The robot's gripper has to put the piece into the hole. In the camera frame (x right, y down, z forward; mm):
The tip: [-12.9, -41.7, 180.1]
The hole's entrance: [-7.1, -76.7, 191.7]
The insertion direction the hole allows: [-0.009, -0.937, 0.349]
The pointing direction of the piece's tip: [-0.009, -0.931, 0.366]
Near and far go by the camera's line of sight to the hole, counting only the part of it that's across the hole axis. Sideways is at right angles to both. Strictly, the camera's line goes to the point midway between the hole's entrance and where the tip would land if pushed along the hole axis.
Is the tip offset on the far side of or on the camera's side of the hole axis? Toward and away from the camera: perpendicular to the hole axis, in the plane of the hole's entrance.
Far side

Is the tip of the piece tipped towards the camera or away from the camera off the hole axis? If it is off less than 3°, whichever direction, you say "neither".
neither

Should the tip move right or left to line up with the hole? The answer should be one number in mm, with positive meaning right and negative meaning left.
6.1
